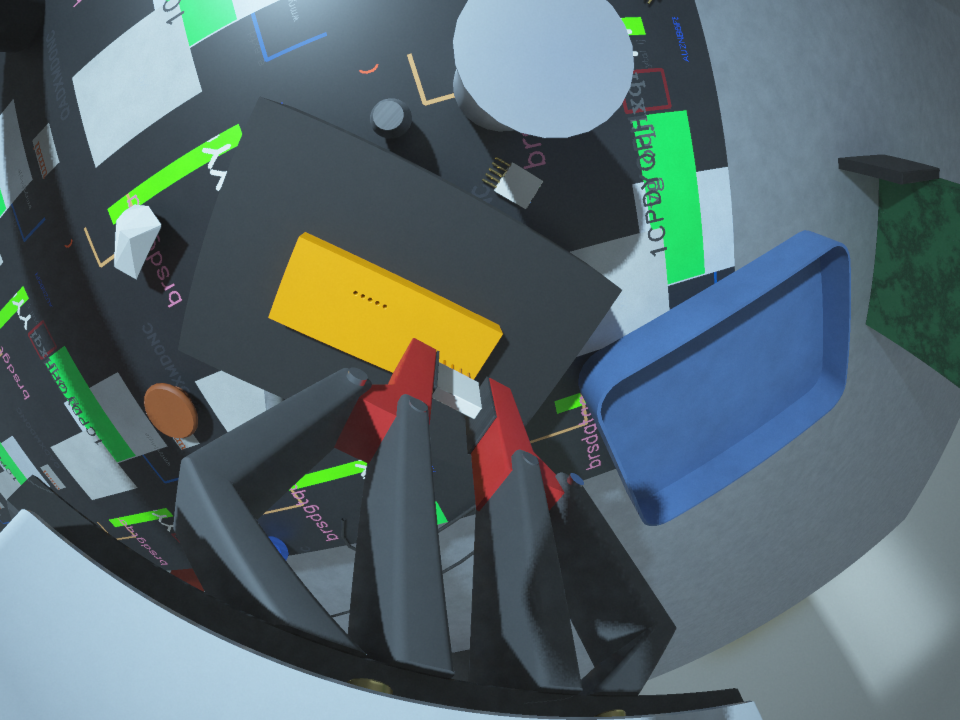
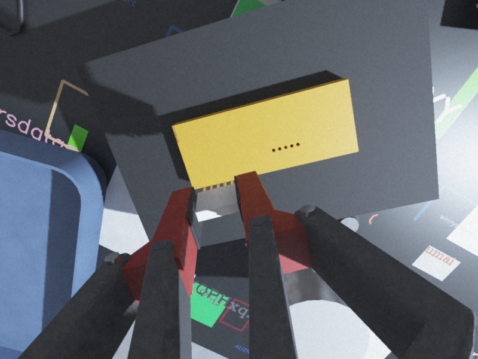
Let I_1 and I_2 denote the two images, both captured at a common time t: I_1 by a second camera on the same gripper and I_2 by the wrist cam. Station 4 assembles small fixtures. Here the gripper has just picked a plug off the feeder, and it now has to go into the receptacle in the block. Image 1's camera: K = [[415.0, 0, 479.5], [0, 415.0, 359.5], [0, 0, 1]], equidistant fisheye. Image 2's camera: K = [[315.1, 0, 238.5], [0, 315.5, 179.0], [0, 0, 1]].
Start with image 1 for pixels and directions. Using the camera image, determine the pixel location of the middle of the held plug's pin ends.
(452, 365)

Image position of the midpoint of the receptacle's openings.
(370, 300)

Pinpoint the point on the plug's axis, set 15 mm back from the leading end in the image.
(452, 382)

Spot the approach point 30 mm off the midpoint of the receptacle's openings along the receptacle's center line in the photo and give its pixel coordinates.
(361, 328)

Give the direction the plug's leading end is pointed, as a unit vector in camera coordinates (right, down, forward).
[-0.06, -0.38, 0.92]

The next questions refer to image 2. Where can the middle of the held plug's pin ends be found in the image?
(218, 184)

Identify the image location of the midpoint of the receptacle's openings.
(285, 147)

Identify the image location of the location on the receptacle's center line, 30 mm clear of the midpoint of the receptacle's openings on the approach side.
(290, 163)

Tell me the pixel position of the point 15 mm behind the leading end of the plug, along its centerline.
(218, 197)

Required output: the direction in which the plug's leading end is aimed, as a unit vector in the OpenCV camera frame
[-0.06, -0.38, 0.92]

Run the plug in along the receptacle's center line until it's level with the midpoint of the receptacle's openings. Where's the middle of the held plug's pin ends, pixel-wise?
(224, 164)

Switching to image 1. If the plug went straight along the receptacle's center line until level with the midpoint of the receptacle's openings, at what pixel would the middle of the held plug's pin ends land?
(447, 331)

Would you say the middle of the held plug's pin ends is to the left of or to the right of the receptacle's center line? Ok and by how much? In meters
0.0342 m right

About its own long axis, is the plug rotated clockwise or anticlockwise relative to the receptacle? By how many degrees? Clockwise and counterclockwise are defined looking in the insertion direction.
1 degree clockwise

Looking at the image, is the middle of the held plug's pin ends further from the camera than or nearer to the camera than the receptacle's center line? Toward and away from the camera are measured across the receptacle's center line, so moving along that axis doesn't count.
further

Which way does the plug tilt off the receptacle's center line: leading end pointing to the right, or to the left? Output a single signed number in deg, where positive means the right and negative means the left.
5

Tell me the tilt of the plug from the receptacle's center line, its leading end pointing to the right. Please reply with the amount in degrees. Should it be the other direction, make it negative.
5

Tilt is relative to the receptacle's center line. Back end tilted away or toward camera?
toward
